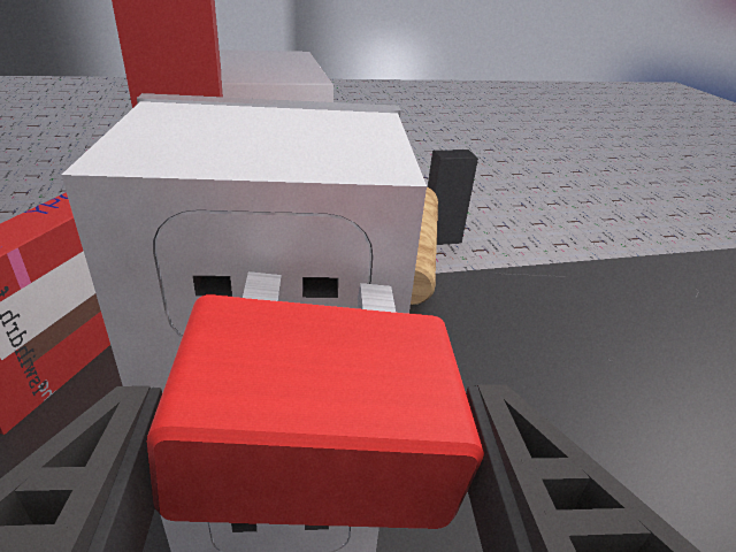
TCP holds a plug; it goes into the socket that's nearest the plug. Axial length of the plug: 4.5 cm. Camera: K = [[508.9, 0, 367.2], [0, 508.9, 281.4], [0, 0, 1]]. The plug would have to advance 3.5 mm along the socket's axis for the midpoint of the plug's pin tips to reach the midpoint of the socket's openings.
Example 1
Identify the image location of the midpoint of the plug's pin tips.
[320, 285]
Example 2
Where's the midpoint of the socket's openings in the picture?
[267, 286]
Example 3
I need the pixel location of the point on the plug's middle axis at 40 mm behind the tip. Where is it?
[317, 454]
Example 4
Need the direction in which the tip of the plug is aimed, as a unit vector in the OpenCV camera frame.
[-0.07, -0.57, 0.82]
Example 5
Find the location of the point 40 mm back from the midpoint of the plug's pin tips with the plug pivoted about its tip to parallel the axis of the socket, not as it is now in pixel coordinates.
[317, 454]
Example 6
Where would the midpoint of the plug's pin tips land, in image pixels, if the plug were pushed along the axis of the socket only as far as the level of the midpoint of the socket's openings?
[320, 276]
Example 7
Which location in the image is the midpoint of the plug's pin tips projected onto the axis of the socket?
[265, 296]
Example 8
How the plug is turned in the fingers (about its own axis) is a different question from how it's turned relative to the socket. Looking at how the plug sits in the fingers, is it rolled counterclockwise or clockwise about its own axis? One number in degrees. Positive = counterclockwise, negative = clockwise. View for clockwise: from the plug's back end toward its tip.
-6
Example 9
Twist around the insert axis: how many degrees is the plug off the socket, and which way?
6°, clockwise
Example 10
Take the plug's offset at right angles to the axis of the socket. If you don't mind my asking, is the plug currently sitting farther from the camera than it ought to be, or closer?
closer
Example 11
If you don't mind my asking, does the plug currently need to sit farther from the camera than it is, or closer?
farther
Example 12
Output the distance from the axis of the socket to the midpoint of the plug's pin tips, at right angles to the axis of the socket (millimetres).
11.3 mm
